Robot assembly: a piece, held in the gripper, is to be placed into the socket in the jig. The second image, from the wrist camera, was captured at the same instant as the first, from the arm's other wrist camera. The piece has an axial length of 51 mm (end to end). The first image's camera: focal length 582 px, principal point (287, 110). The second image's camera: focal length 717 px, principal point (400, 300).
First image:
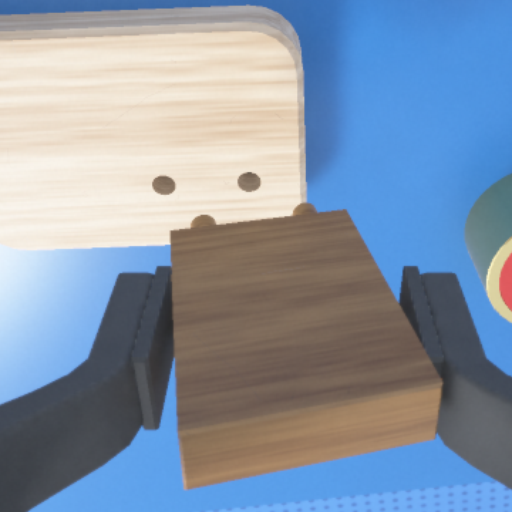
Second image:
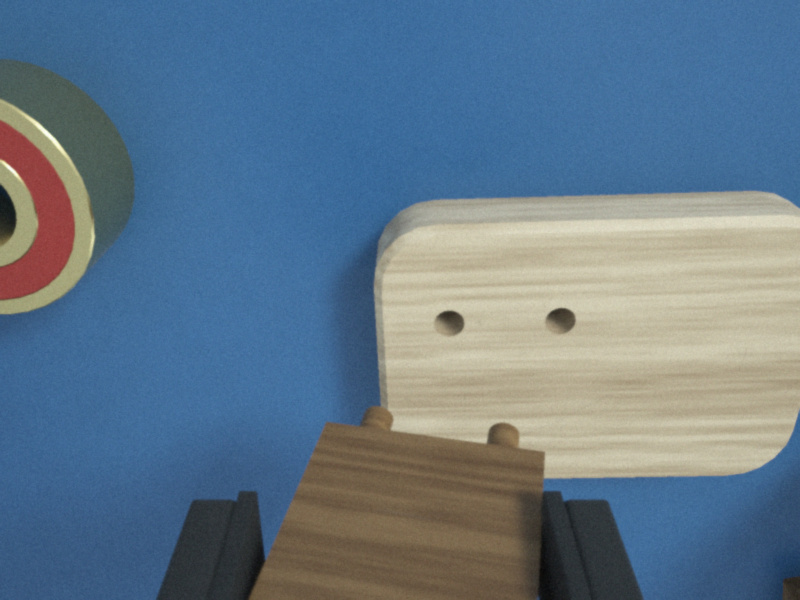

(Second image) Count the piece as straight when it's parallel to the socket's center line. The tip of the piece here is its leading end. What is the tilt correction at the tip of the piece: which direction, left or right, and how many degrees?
Left, 11°
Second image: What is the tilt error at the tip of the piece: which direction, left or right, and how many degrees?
Right, 11°
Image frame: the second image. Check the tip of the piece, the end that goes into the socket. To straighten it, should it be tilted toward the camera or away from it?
Away from it
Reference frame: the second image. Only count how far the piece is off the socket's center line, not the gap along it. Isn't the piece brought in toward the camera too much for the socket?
No
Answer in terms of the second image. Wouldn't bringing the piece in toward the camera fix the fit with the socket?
Yes
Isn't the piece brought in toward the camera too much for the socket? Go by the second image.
No
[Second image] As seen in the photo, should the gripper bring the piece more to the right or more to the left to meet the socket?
It should bring it more to the right.
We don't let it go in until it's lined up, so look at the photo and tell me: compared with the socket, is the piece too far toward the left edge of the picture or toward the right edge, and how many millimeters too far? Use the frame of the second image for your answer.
Toward the left edge, 13.5 mm
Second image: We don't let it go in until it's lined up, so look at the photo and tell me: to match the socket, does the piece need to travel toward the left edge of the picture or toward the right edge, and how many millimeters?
Toward the right edge, 13.5 mm
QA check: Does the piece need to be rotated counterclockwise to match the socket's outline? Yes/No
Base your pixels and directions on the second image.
Yes
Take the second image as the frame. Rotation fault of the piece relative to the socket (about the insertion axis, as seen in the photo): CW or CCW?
CW
